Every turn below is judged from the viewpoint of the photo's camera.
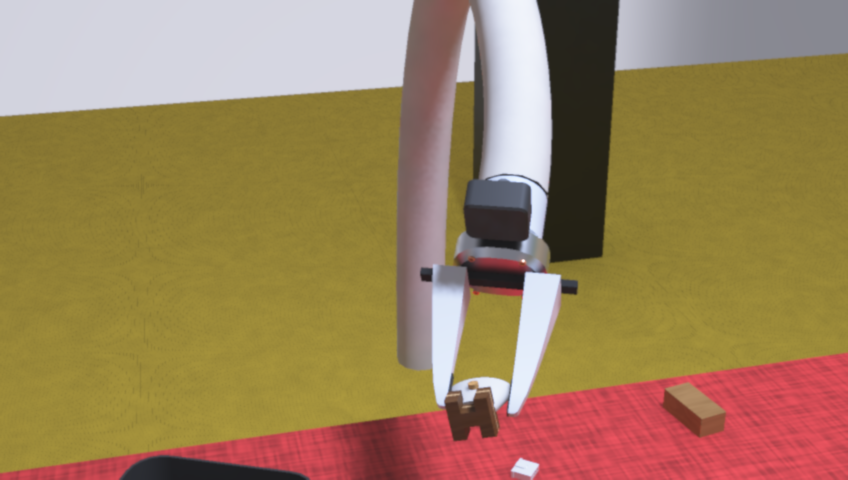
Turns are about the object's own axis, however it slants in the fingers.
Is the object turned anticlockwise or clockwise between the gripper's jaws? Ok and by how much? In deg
14° anticlockwise

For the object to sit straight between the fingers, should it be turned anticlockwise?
No
